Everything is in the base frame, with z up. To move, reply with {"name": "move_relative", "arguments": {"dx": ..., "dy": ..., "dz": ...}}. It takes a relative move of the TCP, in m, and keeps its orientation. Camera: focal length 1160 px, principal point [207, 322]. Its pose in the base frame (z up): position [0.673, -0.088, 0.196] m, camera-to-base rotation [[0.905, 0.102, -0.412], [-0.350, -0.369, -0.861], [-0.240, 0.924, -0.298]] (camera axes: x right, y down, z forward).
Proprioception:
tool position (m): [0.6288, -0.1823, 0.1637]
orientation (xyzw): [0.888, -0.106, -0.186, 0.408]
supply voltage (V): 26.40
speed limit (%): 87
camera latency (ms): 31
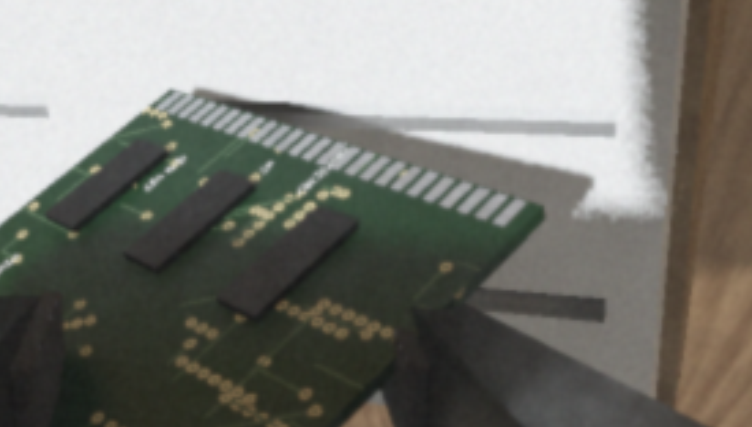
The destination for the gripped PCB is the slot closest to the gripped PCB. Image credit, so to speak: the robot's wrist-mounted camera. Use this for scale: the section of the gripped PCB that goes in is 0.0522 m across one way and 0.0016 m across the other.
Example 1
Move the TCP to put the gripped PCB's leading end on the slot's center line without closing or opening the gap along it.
{"name": "move_relative", "arguments": {"dx": -0.0006, "dy": -0.0014, "dz": 0.0013}}

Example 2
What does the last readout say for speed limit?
87%
